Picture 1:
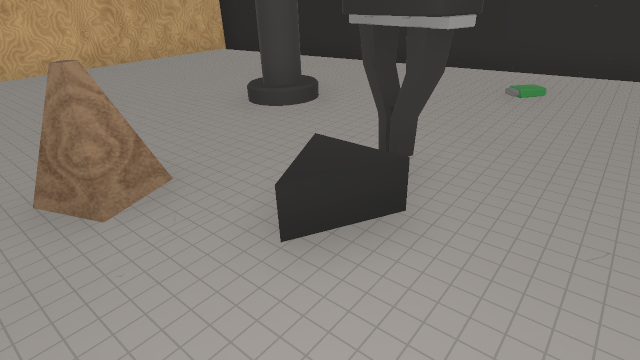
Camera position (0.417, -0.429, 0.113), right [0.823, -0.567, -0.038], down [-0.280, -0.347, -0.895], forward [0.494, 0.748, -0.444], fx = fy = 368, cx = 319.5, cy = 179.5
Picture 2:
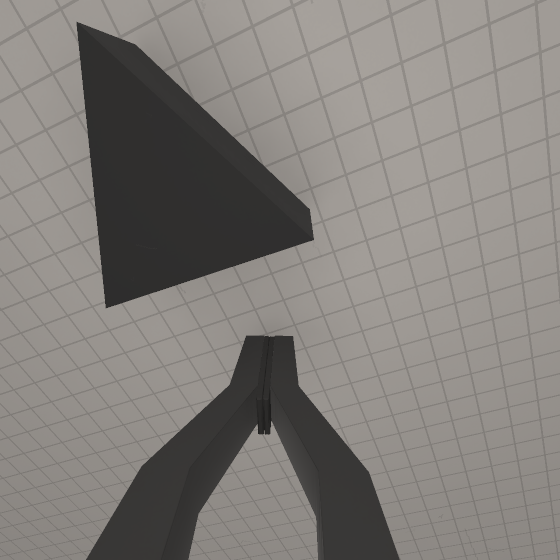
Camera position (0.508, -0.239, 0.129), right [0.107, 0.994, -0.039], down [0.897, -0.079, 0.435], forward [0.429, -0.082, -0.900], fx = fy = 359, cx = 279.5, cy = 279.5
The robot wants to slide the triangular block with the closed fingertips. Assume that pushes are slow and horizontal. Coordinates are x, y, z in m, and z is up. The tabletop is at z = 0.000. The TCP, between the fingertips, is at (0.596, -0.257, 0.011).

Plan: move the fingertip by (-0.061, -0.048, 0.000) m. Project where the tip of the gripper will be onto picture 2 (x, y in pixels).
(111, 217)

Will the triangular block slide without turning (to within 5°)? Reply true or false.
false
